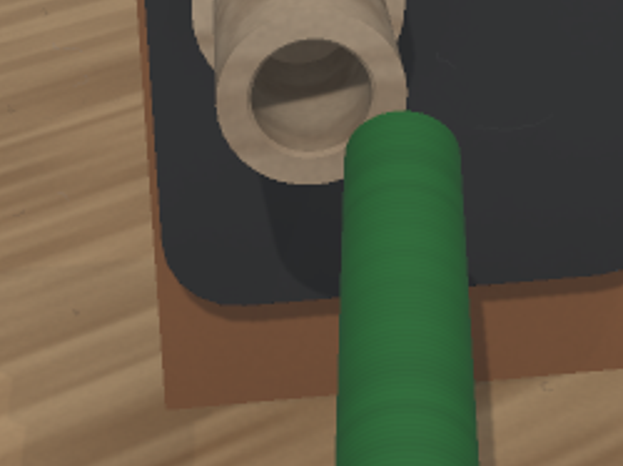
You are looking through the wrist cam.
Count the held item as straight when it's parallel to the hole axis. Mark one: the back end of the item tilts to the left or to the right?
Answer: left

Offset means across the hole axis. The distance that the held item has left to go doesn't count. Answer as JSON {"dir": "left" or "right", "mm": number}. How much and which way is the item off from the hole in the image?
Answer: {"dir": "right", "mm": 6.6}

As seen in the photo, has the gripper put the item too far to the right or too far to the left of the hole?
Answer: It has put it too far to the right.

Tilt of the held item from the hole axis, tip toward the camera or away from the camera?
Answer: Toward

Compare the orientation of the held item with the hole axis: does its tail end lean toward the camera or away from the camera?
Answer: Away

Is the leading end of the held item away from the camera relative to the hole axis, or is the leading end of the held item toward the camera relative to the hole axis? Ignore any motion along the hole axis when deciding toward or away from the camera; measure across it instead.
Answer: Away

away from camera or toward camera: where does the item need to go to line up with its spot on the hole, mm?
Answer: toward camera, 4.6 mm

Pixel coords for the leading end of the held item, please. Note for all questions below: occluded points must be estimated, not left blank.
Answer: [402, 157]

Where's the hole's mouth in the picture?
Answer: [312, 98]

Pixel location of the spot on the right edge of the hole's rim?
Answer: [371, 86]

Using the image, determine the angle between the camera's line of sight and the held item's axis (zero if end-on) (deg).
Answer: 40

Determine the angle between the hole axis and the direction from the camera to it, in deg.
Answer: 28

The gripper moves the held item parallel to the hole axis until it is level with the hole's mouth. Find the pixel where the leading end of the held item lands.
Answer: [396, 130]

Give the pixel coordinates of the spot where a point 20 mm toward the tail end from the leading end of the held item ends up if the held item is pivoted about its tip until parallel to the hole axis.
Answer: [435, 300]
